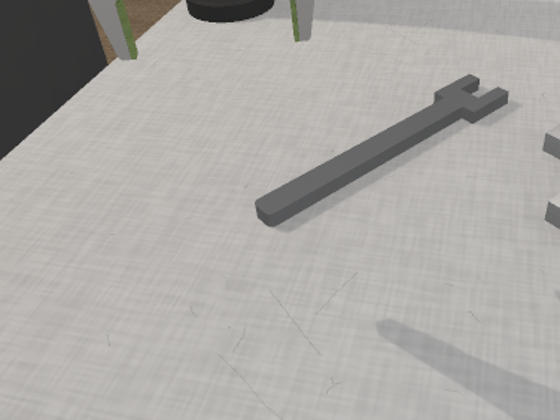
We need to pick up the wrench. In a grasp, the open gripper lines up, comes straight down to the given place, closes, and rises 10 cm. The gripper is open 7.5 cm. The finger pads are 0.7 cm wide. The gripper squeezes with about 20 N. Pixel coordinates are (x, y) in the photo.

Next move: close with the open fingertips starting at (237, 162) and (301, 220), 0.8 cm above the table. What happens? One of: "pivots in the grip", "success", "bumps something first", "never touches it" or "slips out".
pivots in the grip
